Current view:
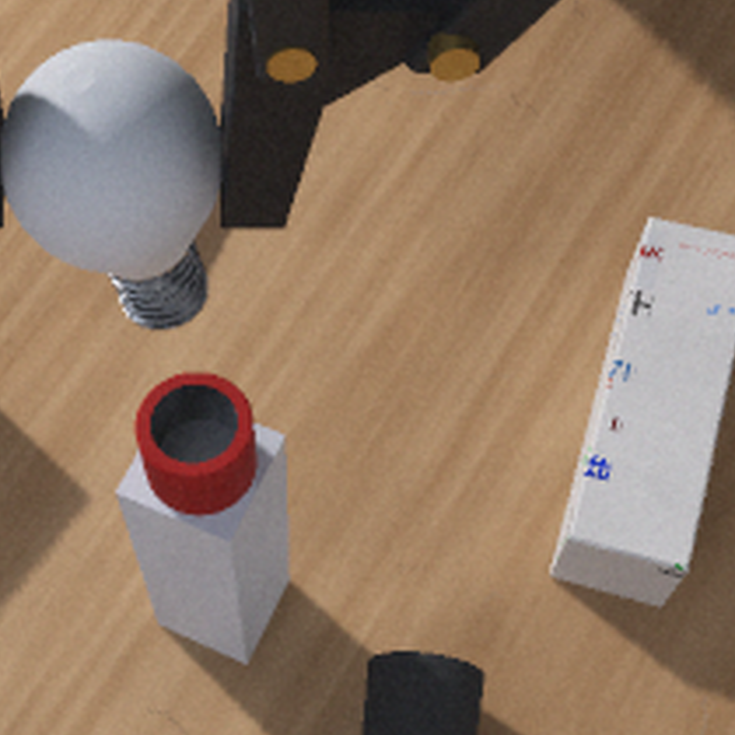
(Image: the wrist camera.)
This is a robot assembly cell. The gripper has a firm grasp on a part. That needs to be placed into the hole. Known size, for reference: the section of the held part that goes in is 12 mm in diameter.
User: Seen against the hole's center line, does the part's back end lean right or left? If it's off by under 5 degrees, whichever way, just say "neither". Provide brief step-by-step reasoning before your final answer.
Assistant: Lower end at [167, 295]
30 mm back along its center line: [104, 142]
If it were straight, that would be at [141, 152]
The difference has a component of 35.1 px left
At about 8.87 px/mm, that's 35.1 / 8.87 = 4.0 mm
Its back end leans asin(4.0 / 30) = 8° that way, so its lower end points right
So: Left
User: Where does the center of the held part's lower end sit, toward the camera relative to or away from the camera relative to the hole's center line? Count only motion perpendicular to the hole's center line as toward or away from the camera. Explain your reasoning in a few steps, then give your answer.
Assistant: Lower end at [167, 295], hole at [193, 423]
Gap along the axis ≈ 28.9 mm
Pushed straight in, it lands at [185, 397]
Its miss has a component of 27.1 px away from the camera
Scale that way ≈ 5.84 px/mm
Offset = 27.1 / 5.84 = 4.6 mm
So: Away
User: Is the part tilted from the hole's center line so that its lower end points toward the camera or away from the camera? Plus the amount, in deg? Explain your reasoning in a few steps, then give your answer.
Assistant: If it were straight, the part would be seen about 33° from end-on
It's seen about 38° from end-on
Its back end leans 38 - 33 = 5° away from the camera, so its lower end points toward the camera
So: Toward, 5 degrees
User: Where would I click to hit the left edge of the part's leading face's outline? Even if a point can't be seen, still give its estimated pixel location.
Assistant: [125, 306]
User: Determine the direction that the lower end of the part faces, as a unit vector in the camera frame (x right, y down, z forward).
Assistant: [0.24, 0.43, 0.87]
